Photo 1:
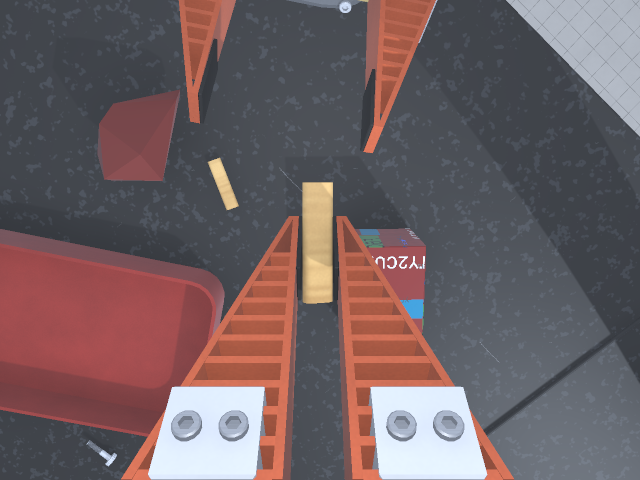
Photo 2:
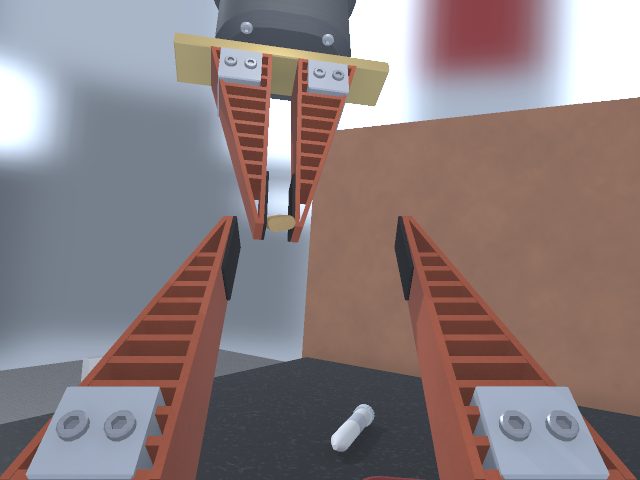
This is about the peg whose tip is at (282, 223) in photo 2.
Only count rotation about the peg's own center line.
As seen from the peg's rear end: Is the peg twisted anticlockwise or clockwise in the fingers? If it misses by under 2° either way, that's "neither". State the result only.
clockwise

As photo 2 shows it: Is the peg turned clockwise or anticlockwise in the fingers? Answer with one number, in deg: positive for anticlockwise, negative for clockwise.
16

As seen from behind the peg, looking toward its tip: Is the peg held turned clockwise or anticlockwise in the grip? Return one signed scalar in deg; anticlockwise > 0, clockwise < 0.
-16
